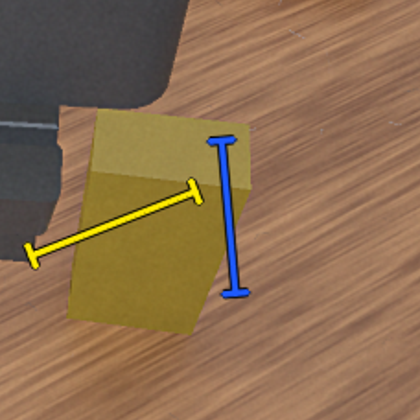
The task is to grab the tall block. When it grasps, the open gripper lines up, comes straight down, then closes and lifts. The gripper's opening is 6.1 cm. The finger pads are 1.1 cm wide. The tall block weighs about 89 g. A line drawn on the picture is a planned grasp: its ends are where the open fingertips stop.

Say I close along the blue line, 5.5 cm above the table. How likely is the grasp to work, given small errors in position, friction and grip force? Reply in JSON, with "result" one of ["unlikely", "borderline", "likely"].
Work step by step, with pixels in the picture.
Open fingertips: (235, 293) and (221, 140)
Way in: clear.
The fingers overlap it by 3.2 cm from their tips.
Width at the pads: 2.4 cm
Once gripped, the pads press on it head-on.
Weight: about 89 g
Center of mass: (148, 231), 2.2 cm horizontally from the middle of where it's gripped
The pads can hold that.
Answer: {"result": "likely"}
